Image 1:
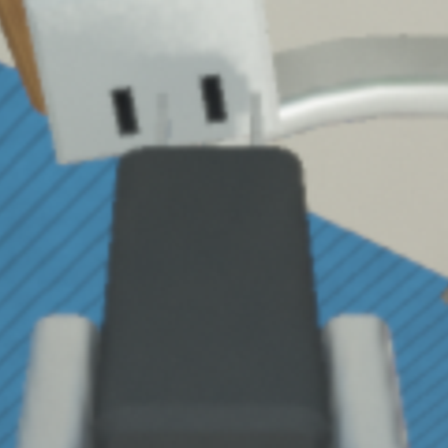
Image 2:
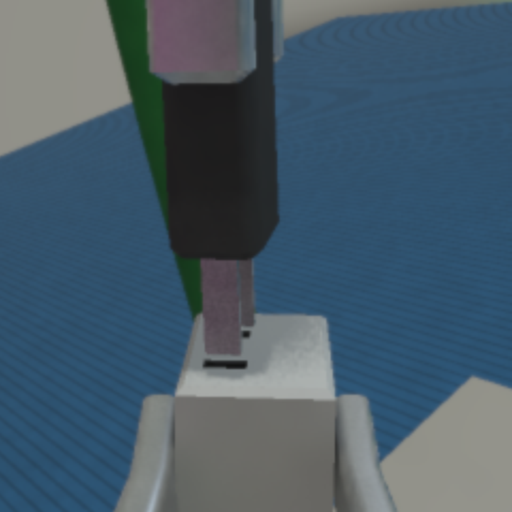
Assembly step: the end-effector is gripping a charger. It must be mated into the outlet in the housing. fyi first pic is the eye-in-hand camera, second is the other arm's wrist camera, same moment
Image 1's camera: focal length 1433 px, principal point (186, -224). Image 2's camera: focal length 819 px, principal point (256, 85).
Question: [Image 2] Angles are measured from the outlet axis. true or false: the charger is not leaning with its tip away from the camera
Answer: true
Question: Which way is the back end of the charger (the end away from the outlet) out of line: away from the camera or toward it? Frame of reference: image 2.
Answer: Away from the camera
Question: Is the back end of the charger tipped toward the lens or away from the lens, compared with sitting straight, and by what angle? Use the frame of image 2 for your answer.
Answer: Away from the lens, 2°
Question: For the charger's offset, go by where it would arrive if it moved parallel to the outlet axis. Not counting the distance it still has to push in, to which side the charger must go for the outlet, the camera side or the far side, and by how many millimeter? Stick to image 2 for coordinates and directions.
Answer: To the far side, 5.8 mm.
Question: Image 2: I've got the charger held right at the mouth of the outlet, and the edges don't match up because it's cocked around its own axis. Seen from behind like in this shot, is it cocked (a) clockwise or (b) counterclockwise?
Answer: a
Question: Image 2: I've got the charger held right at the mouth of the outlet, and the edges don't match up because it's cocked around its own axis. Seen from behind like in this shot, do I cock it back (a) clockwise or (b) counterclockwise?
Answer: b
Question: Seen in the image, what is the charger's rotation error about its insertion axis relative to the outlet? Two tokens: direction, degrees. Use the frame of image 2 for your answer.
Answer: clockwise 8
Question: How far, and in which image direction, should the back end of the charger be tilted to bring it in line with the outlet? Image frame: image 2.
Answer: 2° to the right
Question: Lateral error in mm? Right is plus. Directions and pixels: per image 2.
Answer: 0.7 mm
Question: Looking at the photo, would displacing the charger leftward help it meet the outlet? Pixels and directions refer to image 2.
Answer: Yes
